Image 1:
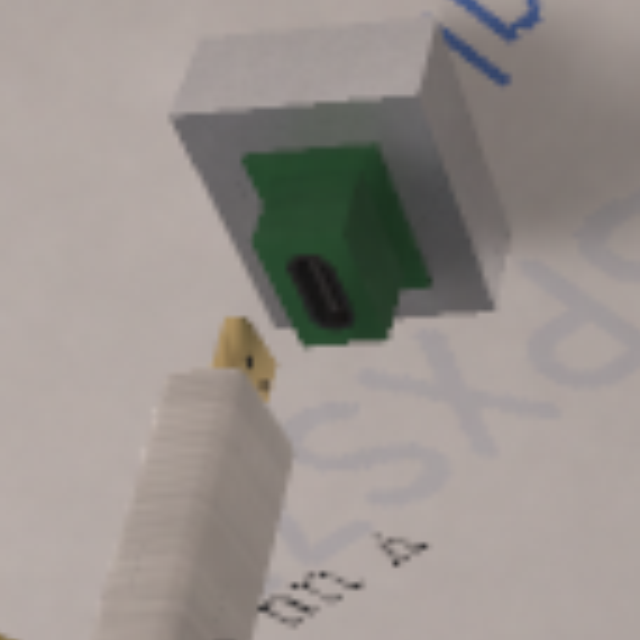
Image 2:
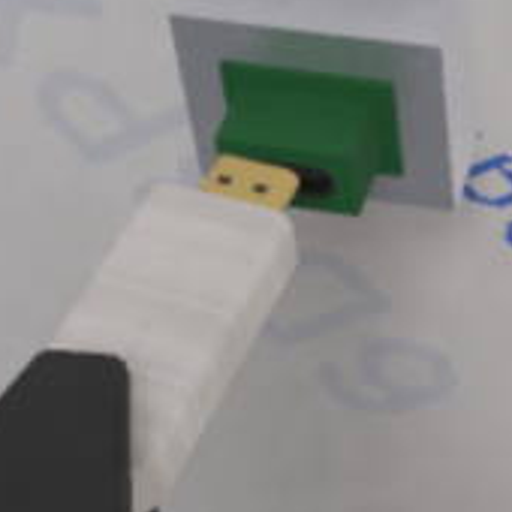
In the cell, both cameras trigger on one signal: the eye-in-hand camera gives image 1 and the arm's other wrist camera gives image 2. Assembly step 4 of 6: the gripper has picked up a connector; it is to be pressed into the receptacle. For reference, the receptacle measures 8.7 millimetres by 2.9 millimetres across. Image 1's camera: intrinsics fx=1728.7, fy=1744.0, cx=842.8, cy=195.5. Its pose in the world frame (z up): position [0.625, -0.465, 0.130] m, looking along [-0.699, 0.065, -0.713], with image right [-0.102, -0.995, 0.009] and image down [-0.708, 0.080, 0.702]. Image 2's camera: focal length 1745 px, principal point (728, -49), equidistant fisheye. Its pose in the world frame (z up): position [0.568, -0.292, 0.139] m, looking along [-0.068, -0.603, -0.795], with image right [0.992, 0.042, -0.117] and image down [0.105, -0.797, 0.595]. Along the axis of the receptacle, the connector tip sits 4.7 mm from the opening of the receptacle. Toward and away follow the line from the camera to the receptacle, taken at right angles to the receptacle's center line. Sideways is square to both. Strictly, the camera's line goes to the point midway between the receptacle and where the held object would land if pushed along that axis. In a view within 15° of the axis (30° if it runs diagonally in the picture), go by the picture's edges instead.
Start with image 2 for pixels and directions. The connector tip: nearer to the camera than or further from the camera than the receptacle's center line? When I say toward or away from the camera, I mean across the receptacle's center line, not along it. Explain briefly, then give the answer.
Image 2: tip at (259, 170), receptacle at (286, 178)
Image 1: tip at (251, 342), receptacle at (321, 292)
Let g be the gap along the axis, d the offset away from image 2's camera, and s the offset to the right in image 2
s ≈ -2.6 mm
In image 2 it looks 0.4 mm out along the axis: 0.75 g + 0.66 d + 0.01 s = 0.4
In image 1 it looks -4.6 mm across the axis (right is positive): 1.0 d - 0.06 s = -4.6
Solving: g = 4.8 mm, d = -4.8 mm
Answer: nearer
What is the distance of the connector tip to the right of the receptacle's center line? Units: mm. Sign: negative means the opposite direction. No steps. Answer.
-2.6
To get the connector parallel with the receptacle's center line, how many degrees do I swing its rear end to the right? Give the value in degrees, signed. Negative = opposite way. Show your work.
Tip at (259, 170)
20 mm back along its center line: (163, 324)
If it were straight, that would be at (187, 332)
The difference has a component of 25.9 px to the left
At about 11.82 px/mm, that's 25.9 / 11.82 = 2.2 mm
Its rear end leans asin(2.2 / 20) = 6° that way, so its tip points to the right
Answer: +6
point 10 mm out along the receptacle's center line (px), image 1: (297, 382)
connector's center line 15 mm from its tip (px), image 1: (211, 497)
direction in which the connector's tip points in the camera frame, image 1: [0.00, -0.78, 0.63]
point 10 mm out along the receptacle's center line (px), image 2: (254, 253)
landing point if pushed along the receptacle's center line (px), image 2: (274, 136)
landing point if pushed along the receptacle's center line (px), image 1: (263, 301)
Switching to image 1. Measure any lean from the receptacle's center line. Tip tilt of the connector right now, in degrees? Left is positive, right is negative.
+2°
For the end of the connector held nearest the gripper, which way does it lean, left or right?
right
